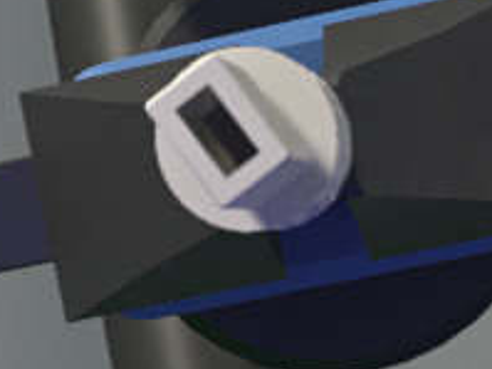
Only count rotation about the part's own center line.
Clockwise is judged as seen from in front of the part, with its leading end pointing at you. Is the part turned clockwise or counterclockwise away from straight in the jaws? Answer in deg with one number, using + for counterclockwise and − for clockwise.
+25.6
